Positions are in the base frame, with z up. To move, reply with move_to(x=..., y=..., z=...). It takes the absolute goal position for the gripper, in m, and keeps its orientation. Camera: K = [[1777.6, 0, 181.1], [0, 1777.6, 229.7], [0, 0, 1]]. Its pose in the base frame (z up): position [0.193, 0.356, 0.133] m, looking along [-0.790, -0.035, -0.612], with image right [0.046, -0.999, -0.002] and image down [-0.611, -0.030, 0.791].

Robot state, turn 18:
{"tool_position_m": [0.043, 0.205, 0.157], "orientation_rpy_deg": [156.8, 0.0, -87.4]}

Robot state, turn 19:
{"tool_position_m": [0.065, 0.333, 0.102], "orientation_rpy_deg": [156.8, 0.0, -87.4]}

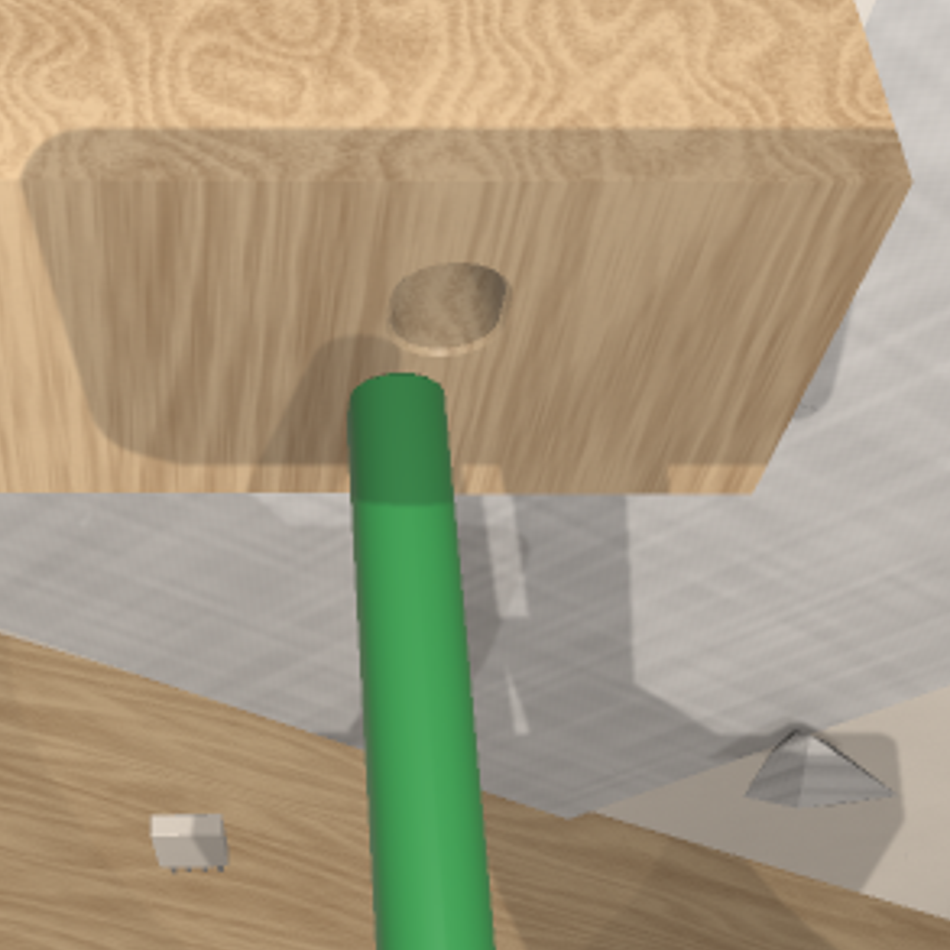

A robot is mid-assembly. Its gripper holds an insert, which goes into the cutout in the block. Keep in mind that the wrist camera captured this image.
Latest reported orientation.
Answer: [156.8, 0.0, -87.4]
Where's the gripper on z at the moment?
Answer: 0.102
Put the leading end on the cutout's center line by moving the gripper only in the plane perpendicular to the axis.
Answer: move_to(x=0.066, y=0.328, z=0.102)
